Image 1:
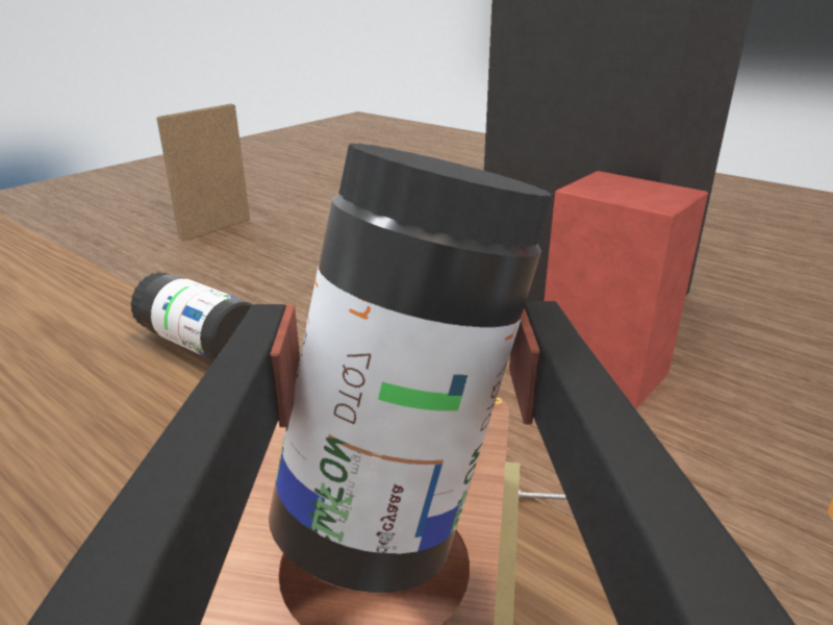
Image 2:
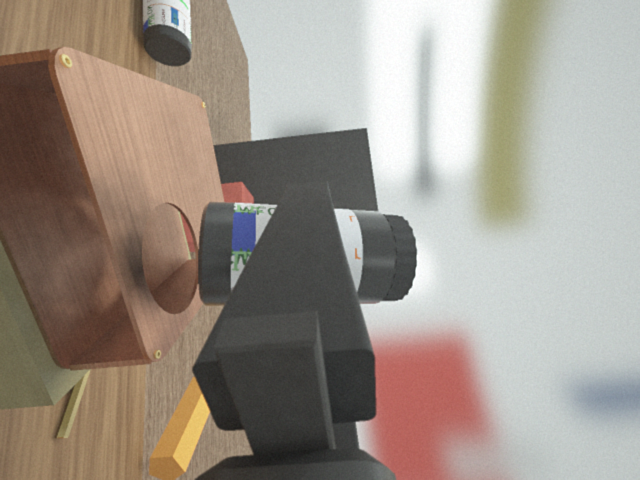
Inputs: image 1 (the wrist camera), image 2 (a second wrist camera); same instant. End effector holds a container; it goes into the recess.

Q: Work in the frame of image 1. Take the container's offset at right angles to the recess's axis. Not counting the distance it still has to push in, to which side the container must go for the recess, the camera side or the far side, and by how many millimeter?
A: To the far side, 5 mm.

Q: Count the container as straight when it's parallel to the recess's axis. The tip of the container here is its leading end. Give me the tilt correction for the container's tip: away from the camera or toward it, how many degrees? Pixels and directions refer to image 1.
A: Away from the camera, 9°

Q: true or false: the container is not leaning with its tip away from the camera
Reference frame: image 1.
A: true

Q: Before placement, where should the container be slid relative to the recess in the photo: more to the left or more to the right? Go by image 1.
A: It should be slid more to the right.

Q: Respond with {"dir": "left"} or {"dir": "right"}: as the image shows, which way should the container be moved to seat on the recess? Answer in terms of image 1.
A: {"dir": "right"}

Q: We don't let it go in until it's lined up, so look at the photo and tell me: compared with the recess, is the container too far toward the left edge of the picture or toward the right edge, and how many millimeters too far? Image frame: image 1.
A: Toward the left edge, 4 mm

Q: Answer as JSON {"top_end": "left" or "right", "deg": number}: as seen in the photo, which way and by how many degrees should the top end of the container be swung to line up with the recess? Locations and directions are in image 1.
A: {"top_end": "left", "deg": 15}

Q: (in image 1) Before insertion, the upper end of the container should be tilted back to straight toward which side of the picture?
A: Left

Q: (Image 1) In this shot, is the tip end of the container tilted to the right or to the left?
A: It's tilted to the left.
